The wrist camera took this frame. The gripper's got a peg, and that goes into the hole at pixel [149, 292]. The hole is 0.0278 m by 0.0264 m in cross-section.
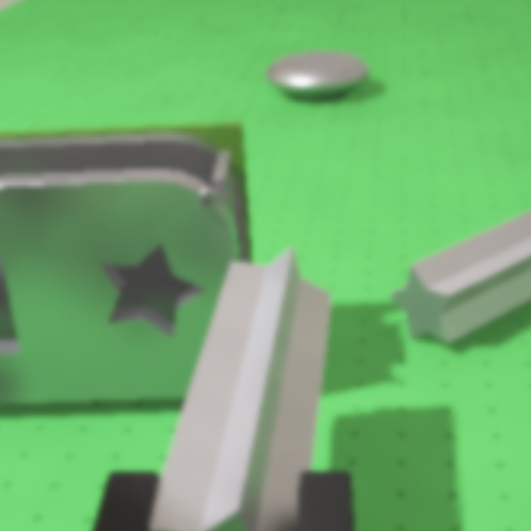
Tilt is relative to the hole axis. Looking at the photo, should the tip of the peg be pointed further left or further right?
It should be pointed further left.
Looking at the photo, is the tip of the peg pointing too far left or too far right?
It's pointing too far right.
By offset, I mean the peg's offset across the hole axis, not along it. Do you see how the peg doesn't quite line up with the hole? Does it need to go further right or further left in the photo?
It needs to go further left.
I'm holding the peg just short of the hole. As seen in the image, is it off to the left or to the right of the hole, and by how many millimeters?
To the right, 31.0 mm
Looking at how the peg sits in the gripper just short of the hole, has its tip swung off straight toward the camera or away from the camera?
Its tip has swung 2° toward the camera.
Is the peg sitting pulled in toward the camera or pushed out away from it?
Pulled in toward the camera, 12.3 mm.
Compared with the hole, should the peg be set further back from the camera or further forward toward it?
Further back
